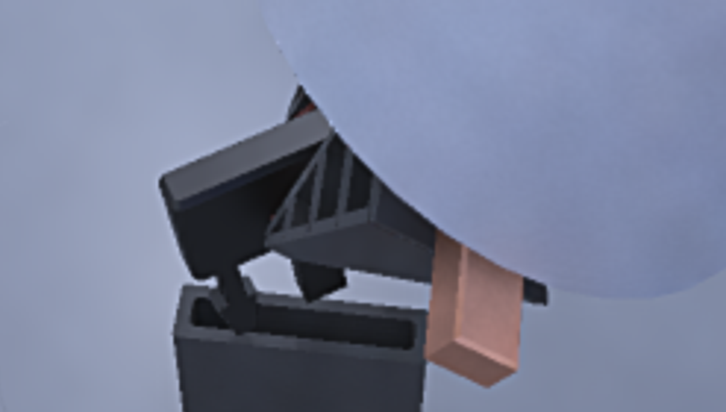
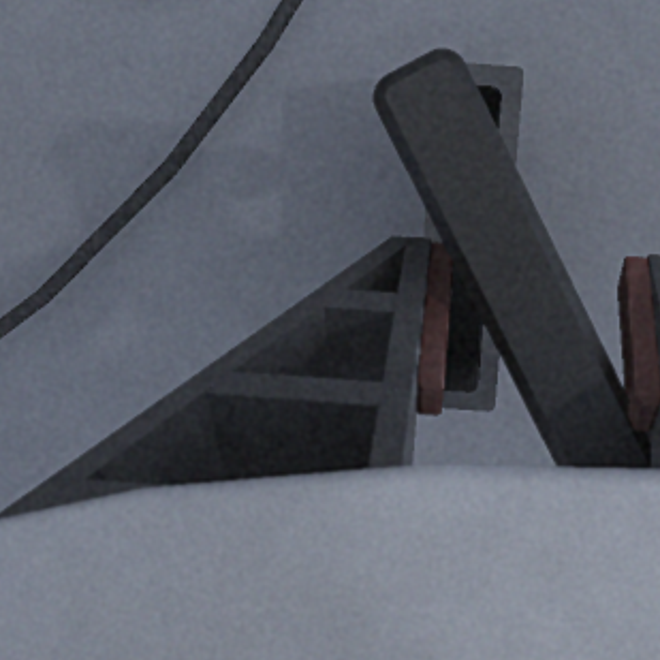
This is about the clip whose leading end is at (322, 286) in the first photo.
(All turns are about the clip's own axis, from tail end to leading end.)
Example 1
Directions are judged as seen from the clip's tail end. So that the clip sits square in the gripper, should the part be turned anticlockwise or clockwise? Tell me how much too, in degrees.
Clockwise, 31°
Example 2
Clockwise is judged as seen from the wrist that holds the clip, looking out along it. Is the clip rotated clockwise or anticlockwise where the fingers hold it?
Anticlockwise
